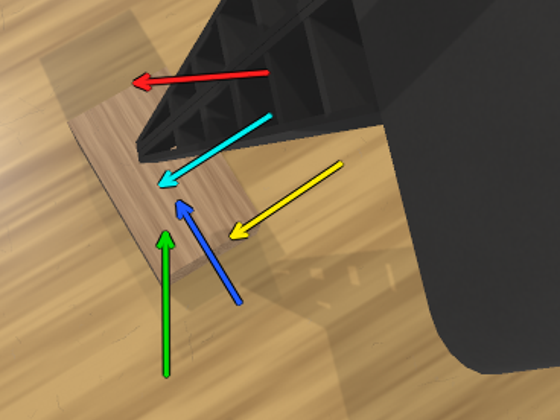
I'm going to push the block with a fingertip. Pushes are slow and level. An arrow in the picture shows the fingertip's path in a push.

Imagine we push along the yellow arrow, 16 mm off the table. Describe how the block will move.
It slides, and turns clockwise by about 15° (seen from above).
